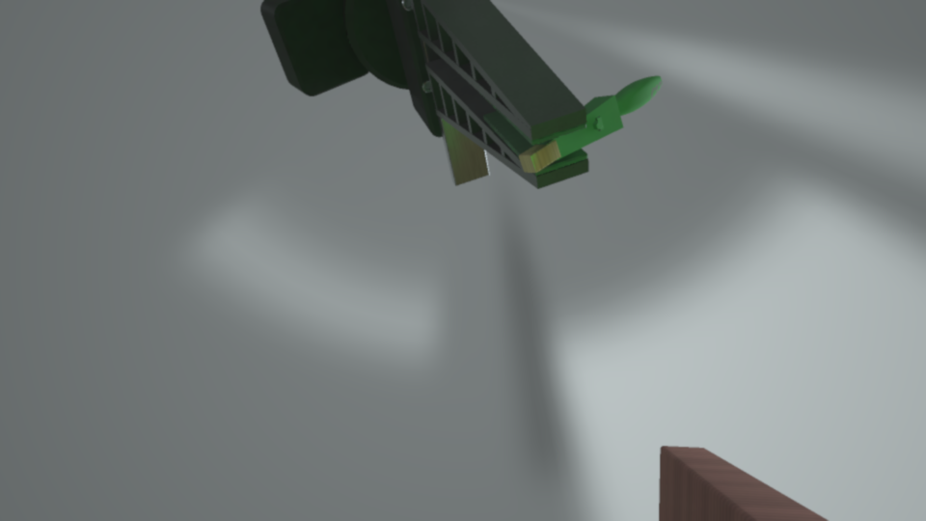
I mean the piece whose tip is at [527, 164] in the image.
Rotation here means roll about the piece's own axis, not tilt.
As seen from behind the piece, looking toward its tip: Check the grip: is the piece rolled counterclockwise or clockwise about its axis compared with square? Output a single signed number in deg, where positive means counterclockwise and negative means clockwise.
-17
